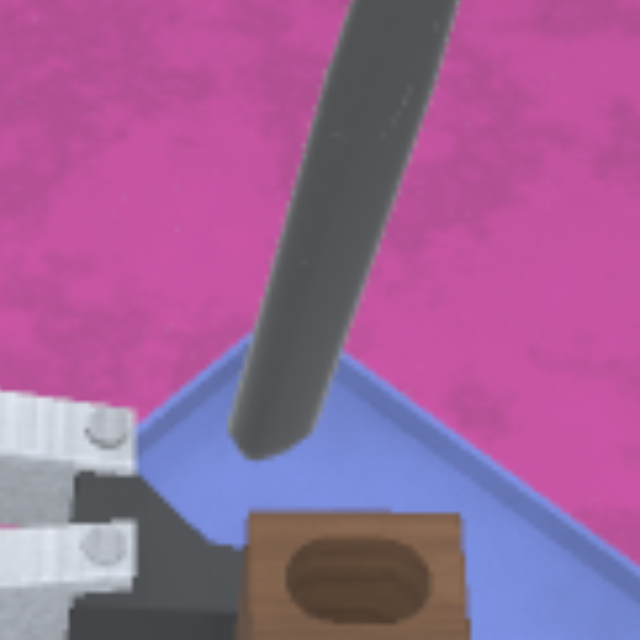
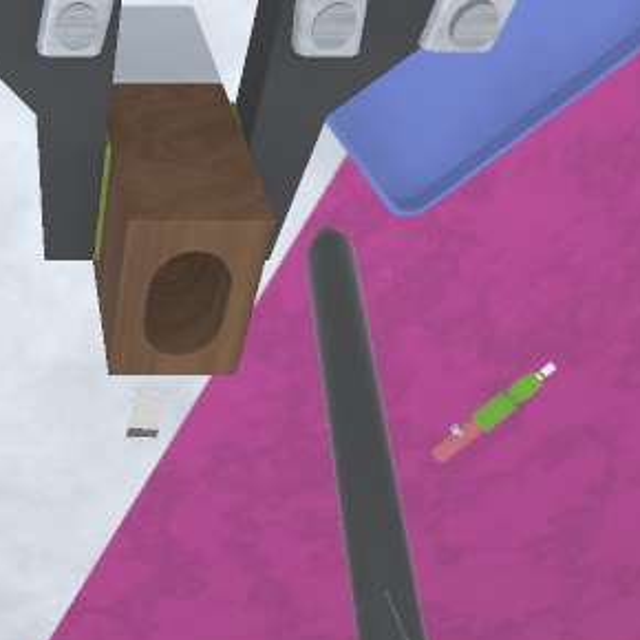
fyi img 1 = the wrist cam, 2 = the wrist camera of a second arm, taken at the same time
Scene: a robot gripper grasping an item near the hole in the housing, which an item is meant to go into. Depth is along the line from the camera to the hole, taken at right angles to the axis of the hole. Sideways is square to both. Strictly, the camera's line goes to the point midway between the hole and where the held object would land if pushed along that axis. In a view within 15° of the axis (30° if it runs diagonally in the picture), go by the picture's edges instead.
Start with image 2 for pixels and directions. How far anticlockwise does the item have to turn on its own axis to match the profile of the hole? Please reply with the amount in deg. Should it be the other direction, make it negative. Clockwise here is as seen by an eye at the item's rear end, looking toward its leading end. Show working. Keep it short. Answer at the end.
Across its leading end, its midline runs from (314, 251) to (342, 243)
Matched to the hole, that would run from (314, 247) to (341, 248)
So it's rolled about 23° anticlockwise
=> -23
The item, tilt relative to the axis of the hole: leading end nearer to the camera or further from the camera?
Nearer
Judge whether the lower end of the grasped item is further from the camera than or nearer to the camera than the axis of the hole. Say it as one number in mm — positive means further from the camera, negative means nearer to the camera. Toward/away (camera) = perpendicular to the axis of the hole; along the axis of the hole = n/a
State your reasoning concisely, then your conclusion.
Image 2: leading end at (328, 247), hole at (186, 305)
Image 1: leading end at (265, 444), hole at (358, 579)
Let g be the gap along the axis, d the offset away from image 2's camera, and s the offset to the right in image 2
s ≈ 15.7 mm
In image 2 it looks -1.1 mm out along the axis: 0.56 g + 0.82 d - 0.1 s = -1.1
In image 1 it looks -10.7 mm across the axis (right is positive): 0.77 d - 0.63 s = -10.7
Solving: g = 2.4 mm, d = -1.1 mm
=> -1.1
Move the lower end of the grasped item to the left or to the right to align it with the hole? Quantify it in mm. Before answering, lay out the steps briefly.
Leading end at (328, 247), hole at (186, 305)
Gap along the axis ≈ 2.3 mm
Pushed straight in, it lands at (323, 236)
Its miss has a component of 152.0 px to the right
Scale that way ≈ 9.67 px/mm
Offset = 152.0 / 9.67 = 15.7 mm
=> Left, 15.7 mm
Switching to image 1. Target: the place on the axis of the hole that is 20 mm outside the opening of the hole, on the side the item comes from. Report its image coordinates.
(382, 448)
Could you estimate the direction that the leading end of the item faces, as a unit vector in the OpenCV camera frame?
[-0.09, 0.43, 0.90]
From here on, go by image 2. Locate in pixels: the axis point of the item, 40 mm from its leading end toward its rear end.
(375, 540)
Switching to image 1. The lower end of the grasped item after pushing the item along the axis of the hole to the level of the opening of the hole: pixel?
(264, 459)
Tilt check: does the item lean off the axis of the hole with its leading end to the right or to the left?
Left
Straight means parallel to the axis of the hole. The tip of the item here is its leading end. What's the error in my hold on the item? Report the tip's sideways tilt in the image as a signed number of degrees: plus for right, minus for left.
-6°
